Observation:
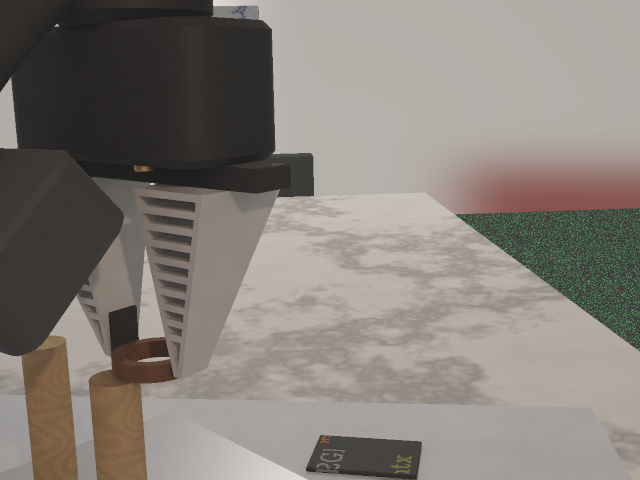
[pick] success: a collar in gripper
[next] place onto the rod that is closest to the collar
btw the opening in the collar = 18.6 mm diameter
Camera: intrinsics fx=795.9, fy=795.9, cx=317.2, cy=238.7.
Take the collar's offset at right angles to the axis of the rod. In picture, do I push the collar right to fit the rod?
No

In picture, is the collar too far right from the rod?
Yes

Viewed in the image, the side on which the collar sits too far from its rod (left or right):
Right

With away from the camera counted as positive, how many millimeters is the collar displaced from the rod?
1.7 mm
